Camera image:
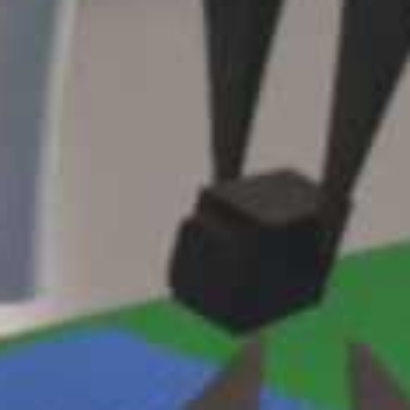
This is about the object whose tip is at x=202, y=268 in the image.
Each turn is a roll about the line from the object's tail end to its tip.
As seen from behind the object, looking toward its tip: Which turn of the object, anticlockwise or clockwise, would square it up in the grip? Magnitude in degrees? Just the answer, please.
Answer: 17° clockwise

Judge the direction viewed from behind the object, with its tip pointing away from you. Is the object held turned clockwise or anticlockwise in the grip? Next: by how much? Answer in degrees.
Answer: 17° anticlockwise

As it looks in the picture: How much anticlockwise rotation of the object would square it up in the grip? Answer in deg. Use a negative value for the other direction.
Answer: +17

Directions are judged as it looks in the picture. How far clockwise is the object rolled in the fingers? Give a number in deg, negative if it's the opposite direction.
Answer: +17
